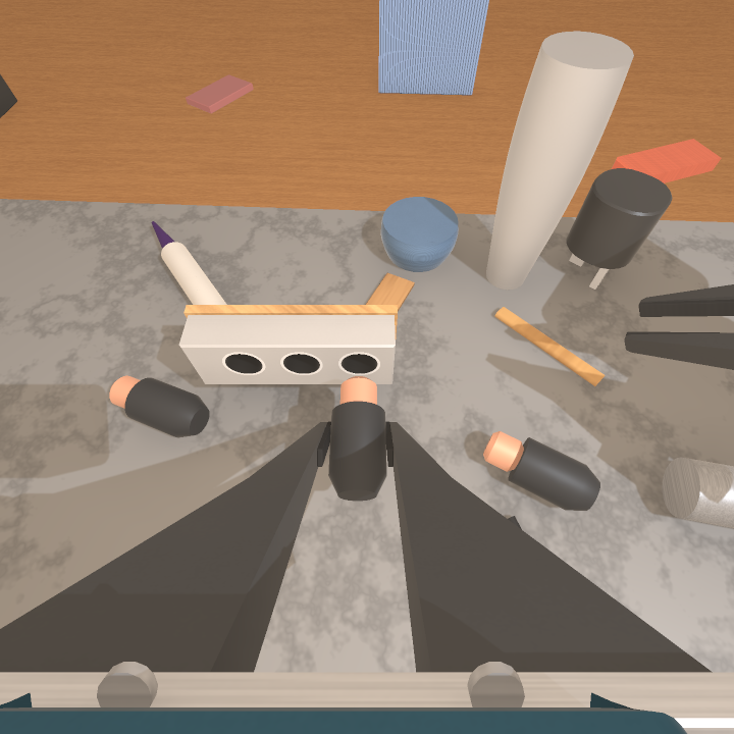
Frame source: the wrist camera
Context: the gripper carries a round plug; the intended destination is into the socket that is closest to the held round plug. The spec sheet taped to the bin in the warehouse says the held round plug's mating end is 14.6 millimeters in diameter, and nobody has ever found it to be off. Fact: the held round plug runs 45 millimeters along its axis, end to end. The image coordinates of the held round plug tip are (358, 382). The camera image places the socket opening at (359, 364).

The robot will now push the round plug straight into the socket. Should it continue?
Yes. It's lined up and straight, so slide it straight in.
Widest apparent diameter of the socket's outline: 36 px
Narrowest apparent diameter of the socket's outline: 20 px
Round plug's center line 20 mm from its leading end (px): (358, 428)
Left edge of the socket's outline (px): (341, 363)
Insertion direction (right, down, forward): [0.00, -0.84, 0.54]
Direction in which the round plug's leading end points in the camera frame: [-0.01, -0.84, 0.54]
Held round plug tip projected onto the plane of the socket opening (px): (359, 364)
